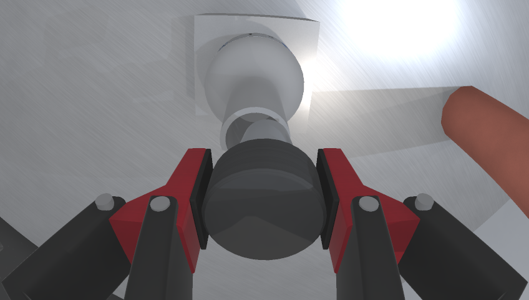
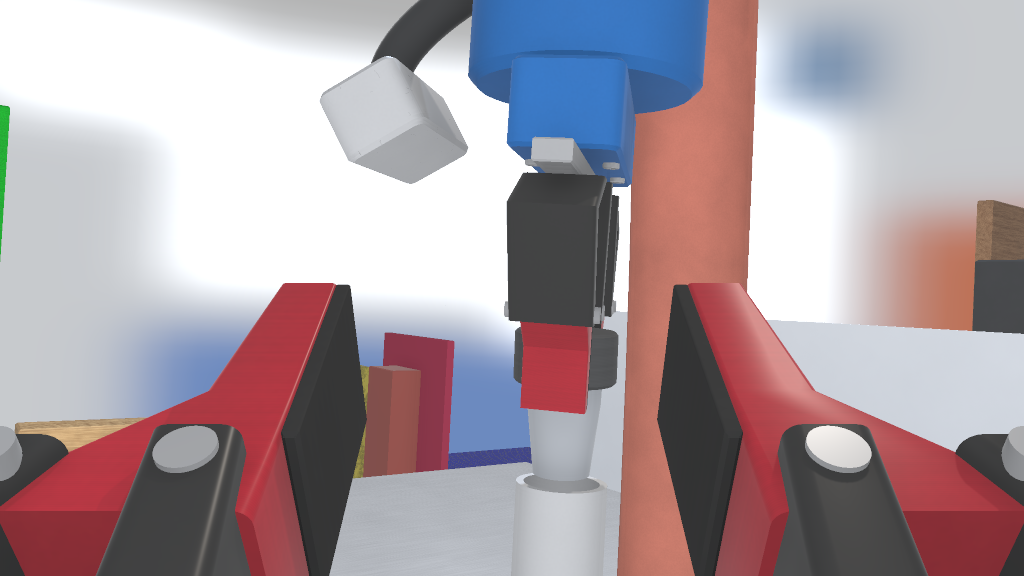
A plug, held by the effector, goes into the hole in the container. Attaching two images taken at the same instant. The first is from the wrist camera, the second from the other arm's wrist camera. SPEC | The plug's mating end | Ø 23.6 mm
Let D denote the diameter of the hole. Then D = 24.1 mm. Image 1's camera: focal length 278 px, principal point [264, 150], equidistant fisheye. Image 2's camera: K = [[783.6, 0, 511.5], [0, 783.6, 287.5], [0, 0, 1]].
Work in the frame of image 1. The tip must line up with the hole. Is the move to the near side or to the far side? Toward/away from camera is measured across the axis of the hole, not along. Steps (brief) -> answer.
Image 1: tip at [266, 140], hole at [255, 140]
Image 2: tip at [560, 472], hole at [561, 482]
Let g be the gap along the axis, d the offset away from image 1's camera, and s the offset to the right in image 1
s ≈ 4.6 mm
In image 1 it looks 0.1 mm out along the axis: 0.46 g + 0.88 d - 0.04 s = 0.1
In image 2 it looks 2.9 mm out along the axis: 0.98 g - 0.01 d + 0.22 s = 2.9
Solving: g = 1.9 mm, d = -0.7 mm
Answer: far side

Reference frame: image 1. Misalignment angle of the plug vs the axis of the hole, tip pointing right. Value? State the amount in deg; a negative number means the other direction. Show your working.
Tip at [266, 140]
30 mm back along its center line: [265, 186]
If it were straight, that would be at [270, 186]
The difference has a component of 5.9 px left
At about 3.28 px/mm, that's 5.9 / 3.28 = 1.8 mm
Its tail end leans asin(1.8 / 30) = 3° that way, so its tip points right
Answer: 3

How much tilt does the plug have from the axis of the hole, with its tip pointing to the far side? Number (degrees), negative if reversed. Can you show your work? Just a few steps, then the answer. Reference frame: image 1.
If it were straight, the plug would be seen about 28° from end-on
It's seen about 28° from end-on
Its tail end leans 28 - 28 = 0°
Answer: 0
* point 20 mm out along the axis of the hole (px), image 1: [255, 167]
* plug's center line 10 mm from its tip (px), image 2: [562, 442]
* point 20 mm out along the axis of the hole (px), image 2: [564, 418]
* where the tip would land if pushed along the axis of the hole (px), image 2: [560, 478]
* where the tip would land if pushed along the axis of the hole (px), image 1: [266, 138]
